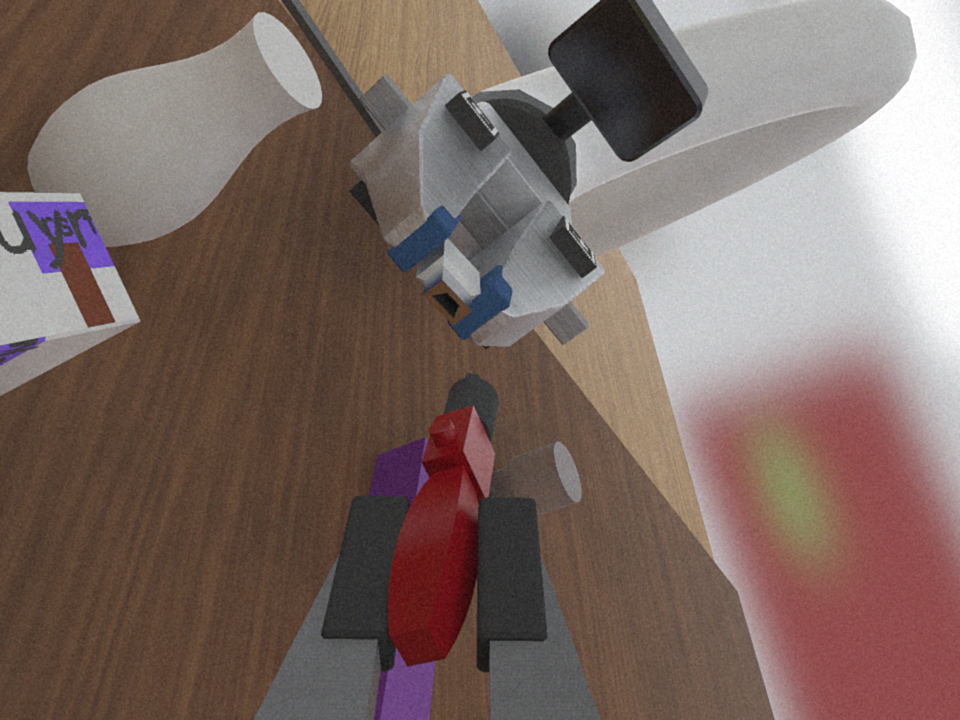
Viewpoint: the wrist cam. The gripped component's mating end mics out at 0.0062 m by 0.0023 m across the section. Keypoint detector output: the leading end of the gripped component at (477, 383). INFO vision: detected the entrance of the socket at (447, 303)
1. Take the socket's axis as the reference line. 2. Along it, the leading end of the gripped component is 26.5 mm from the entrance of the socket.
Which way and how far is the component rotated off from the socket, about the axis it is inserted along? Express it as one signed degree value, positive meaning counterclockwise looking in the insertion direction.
-18°

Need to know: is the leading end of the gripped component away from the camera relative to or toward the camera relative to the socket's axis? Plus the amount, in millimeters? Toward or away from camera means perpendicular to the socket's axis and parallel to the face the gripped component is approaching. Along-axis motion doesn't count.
5.1 mm away

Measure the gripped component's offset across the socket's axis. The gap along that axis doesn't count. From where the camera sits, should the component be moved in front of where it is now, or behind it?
in front

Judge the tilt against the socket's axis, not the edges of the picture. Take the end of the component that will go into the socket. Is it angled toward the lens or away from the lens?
Away from the lens

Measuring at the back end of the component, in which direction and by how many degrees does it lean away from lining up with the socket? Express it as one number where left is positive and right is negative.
+7°

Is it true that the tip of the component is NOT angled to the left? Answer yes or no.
yes
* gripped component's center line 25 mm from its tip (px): (461, 450)
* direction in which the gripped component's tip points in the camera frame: [0.10, -0.44, 0.89]
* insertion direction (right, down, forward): [-0.02, -0.51, 0.86]
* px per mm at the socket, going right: 4.3
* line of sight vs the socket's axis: 26 deg
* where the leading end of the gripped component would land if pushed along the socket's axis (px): (475, 322)
